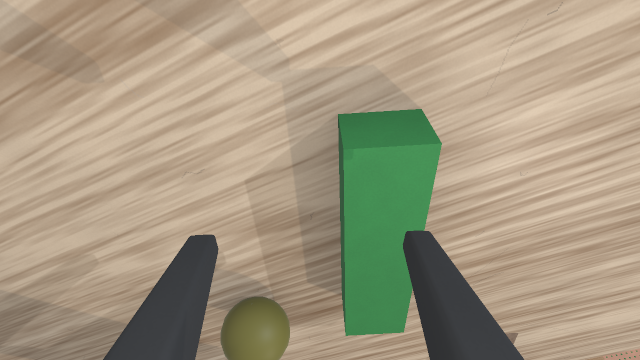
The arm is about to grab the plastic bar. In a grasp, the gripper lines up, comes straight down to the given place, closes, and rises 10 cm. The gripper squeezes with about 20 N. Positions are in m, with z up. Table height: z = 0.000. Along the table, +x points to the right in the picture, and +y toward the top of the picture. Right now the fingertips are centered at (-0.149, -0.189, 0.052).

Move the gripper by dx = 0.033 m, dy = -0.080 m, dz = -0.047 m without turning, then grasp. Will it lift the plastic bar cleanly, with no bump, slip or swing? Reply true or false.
true
